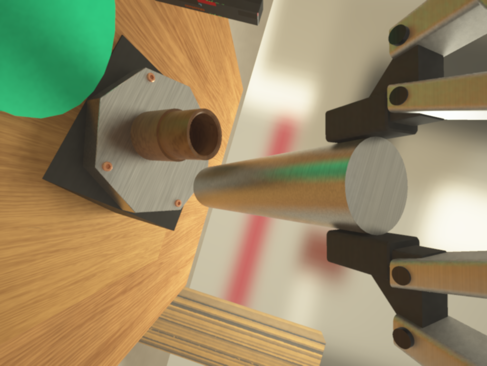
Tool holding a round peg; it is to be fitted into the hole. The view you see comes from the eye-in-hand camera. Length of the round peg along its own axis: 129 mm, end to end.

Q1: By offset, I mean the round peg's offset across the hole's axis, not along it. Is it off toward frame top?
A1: No
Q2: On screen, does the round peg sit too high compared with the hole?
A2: No
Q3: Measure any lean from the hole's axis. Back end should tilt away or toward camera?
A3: away
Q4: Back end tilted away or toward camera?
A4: toward
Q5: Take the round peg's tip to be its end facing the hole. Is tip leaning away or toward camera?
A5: away
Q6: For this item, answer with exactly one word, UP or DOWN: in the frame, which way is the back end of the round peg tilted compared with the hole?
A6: UP
